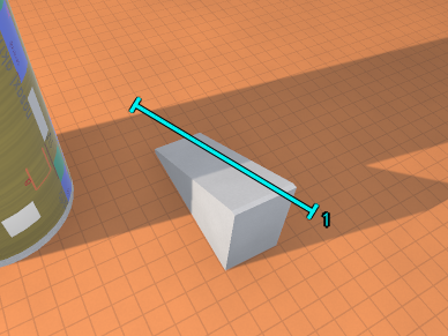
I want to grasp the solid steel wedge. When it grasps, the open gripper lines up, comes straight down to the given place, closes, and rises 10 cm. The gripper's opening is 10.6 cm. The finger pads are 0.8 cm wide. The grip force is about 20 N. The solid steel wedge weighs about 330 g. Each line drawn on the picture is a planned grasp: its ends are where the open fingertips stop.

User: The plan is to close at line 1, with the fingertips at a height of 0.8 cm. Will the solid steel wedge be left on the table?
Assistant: Yes.
